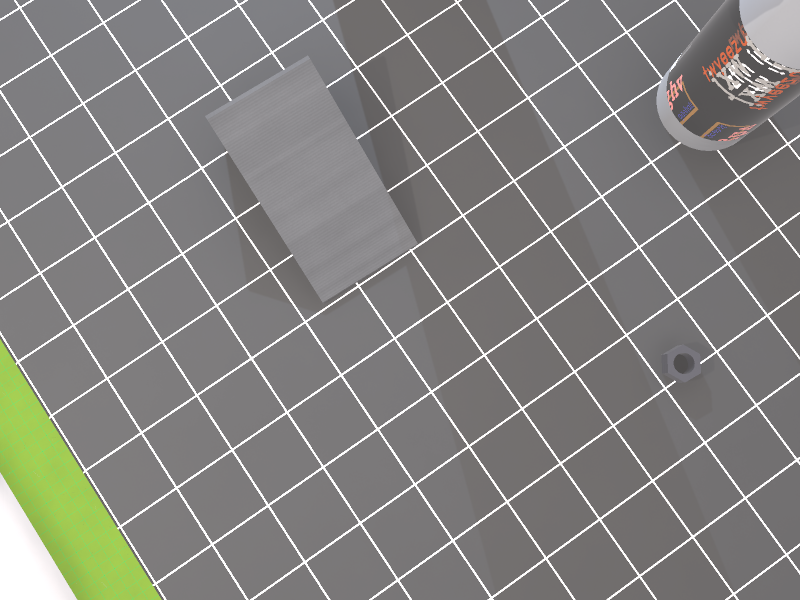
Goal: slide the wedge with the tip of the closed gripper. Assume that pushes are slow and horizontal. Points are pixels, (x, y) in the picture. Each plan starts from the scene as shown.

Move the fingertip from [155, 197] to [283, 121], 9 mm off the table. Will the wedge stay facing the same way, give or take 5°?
No

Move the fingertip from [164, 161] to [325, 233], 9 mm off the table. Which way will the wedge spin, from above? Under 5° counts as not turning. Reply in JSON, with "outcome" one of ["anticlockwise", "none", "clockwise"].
{"outcome": "anticlockwise"}

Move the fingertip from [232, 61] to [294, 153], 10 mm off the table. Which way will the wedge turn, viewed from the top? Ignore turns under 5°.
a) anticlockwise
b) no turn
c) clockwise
b

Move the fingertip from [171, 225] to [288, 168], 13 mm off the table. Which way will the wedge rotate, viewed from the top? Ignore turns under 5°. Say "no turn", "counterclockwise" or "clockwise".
no turn

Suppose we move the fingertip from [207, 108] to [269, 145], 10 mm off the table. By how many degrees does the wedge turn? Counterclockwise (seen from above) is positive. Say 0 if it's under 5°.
0

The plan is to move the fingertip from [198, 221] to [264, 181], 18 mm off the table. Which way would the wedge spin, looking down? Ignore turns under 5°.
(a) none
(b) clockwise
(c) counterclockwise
a
